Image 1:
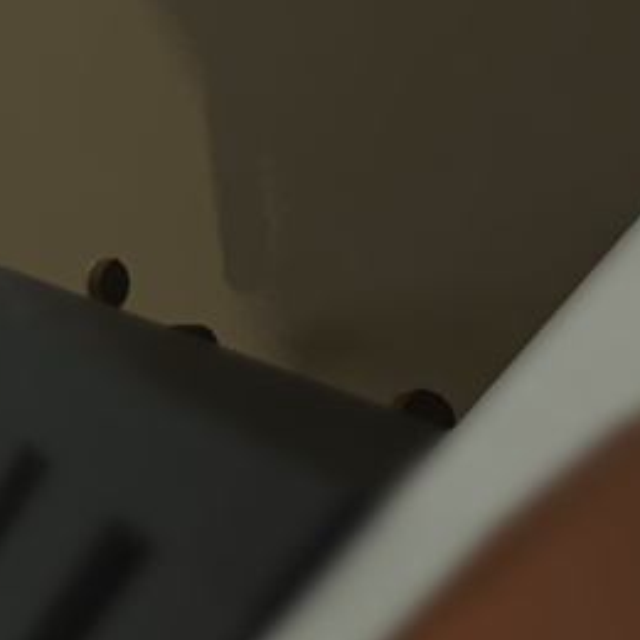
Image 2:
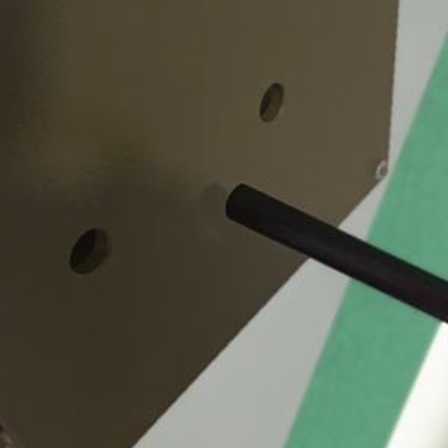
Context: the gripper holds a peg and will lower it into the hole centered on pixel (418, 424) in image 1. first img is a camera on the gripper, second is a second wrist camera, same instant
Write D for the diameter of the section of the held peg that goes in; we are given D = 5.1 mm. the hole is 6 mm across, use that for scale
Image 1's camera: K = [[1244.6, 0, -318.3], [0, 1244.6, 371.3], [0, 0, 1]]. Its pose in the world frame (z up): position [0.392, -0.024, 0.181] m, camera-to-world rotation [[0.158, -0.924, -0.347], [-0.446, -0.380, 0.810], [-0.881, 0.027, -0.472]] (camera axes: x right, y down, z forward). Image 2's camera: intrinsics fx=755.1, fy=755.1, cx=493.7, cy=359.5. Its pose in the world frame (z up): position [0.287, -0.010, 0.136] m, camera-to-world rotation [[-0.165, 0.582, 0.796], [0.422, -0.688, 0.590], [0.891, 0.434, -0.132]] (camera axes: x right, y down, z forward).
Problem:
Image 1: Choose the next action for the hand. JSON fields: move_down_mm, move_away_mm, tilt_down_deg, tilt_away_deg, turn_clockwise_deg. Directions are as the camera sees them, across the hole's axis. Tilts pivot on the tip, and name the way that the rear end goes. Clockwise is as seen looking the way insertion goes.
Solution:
{"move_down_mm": 7.5, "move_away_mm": -15.4, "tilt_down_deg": 0, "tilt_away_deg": 0, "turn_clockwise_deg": 0}

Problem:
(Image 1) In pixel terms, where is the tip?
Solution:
[196, 351]

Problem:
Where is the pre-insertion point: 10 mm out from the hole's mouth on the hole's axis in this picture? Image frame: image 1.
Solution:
[344, 429]

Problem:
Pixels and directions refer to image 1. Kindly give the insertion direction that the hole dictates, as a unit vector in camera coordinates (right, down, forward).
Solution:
[0.88, -0.03, 0.47]

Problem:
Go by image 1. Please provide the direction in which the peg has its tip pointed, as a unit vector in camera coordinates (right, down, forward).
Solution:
[0.88, -0.03, 0.47]

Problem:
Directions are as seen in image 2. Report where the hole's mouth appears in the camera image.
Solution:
[91, 252]

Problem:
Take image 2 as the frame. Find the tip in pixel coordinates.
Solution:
[237, 201]

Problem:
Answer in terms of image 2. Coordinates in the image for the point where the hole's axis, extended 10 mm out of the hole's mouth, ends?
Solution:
[160, 287]

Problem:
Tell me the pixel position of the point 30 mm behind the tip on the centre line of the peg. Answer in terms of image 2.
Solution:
[436, 297]

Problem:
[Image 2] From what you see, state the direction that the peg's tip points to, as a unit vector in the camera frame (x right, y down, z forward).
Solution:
[-0.89, -0.43, 0.13]

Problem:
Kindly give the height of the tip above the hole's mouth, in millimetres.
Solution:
8 mm

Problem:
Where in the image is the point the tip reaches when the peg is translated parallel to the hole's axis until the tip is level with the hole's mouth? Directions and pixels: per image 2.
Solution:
[185, 176]

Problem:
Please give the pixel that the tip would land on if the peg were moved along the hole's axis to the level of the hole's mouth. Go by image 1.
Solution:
[255, 349]

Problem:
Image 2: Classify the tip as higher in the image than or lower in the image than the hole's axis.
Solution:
higher

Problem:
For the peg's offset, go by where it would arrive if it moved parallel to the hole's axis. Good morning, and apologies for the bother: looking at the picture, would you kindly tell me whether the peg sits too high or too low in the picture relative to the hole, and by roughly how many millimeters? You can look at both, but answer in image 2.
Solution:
Too high, by 14 mm
